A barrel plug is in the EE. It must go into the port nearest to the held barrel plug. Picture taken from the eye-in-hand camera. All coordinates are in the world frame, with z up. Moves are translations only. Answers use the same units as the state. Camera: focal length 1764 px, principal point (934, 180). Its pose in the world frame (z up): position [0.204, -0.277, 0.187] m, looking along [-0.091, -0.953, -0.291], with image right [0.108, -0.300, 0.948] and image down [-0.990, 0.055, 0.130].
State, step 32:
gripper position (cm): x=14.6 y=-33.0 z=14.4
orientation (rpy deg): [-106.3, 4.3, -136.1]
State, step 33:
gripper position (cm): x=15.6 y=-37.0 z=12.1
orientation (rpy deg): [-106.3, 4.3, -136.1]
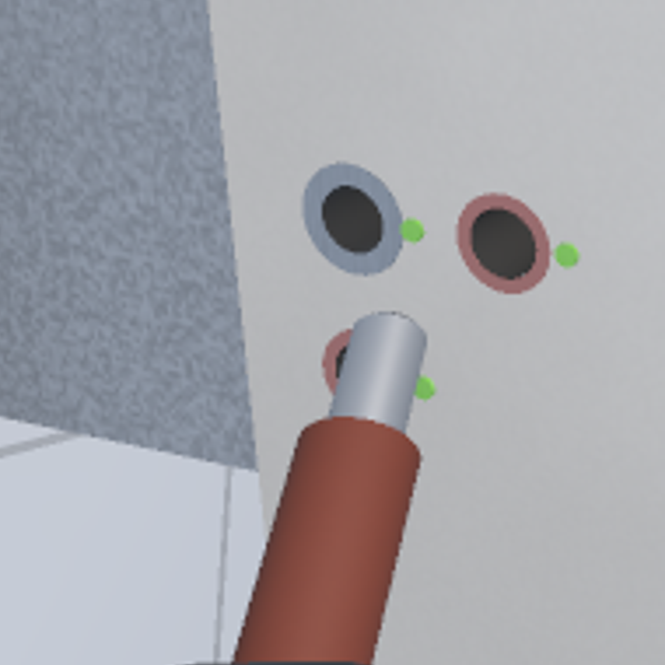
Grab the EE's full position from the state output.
x=15.6 y=-37.0 z=12.1

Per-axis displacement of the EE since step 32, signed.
x=1.0 y=-4.0 z=-2.3

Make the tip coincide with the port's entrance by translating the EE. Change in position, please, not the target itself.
x=0.6 y=-1.0 z=0.3
